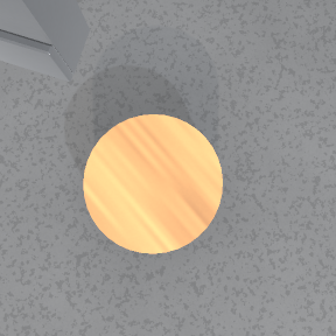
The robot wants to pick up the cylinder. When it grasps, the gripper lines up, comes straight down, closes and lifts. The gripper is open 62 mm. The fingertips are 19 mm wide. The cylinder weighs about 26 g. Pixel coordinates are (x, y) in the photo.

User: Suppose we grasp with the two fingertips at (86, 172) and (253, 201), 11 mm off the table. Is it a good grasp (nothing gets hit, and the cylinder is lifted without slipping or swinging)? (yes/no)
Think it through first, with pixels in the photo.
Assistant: Way in: clear.
The fingers overlap it by 14 mm from their tips.
Width at the pads: 46 mm
Once gripped, the pads press on it head-on.
Weight: about 26 g
Center of mass: (155, 185), 1 mm horizontally from the middle of where it's gripped
The pads can hold that.
Answer: yes
